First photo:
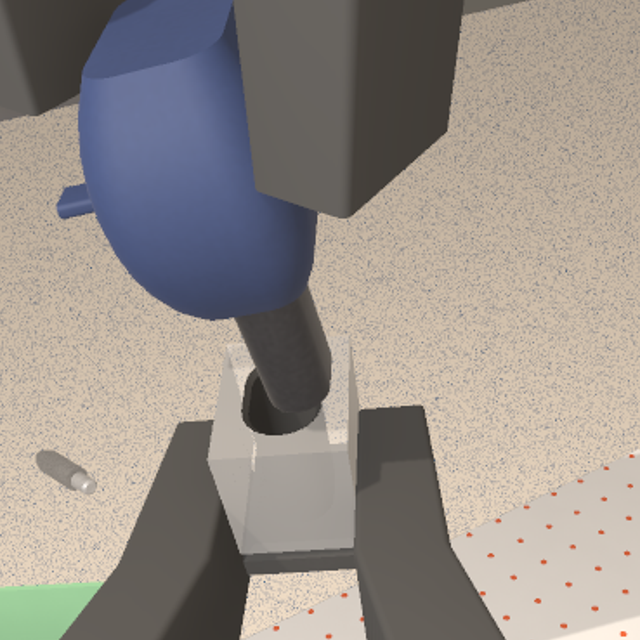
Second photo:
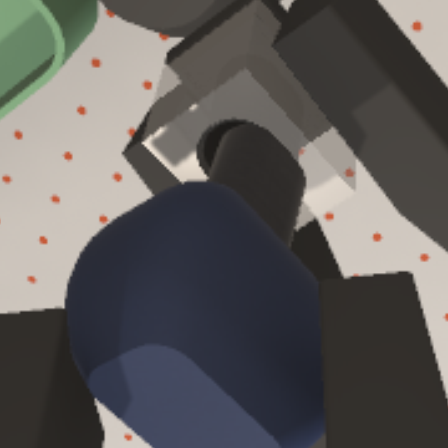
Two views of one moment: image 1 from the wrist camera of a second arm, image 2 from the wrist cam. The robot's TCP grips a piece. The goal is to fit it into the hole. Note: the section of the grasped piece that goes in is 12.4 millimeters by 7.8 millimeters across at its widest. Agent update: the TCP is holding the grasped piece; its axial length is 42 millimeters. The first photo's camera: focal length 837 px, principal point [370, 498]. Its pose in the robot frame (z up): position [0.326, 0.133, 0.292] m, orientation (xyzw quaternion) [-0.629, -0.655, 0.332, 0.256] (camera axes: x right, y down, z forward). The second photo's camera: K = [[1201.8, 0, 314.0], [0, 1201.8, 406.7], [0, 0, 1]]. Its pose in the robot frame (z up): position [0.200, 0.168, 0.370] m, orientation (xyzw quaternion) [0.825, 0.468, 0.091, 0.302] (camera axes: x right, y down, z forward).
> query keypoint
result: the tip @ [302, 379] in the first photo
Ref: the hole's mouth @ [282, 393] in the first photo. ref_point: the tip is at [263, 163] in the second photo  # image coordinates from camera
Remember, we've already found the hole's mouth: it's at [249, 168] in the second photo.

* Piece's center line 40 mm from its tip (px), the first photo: [175, 48]
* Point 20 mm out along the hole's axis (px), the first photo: [250, 257]
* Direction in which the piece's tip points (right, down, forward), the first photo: [0.22, 0.64, 0.74]
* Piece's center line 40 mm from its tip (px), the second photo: [191, 402]
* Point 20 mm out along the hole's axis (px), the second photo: [234, 265]
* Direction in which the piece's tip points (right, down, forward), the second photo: [0.15, -0.73, 0.66]
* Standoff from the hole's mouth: 1.8 mm
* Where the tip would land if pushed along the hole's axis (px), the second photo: [265, 155]
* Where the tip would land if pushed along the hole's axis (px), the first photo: [304, 390]
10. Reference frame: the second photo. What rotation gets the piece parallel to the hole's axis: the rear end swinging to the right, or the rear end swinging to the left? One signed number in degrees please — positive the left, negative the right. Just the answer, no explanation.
-5
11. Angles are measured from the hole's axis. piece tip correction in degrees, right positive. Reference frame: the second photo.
-5
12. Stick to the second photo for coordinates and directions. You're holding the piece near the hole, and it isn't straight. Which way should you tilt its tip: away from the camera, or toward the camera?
away
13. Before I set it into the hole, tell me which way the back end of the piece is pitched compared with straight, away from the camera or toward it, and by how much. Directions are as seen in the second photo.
Away from the camera by 5°
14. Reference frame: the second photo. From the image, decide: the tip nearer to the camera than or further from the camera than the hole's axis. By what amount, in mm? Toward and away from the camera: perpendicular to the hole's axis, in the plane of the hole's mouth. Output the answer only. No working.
Nearer, 2.3 mm
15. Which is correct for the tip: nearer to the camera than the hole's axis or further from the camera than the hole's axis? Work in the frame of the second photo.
Nearer
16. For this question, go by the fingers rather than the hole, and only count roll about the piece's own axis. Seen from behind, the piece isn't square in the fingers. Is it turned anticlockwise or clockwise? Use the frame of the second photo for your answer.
anticlockwise
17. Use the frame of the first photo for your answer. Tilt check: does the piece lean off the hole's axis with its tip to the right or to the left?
Right
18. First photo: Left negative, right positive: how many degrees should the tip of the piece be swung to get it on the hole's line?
-7°
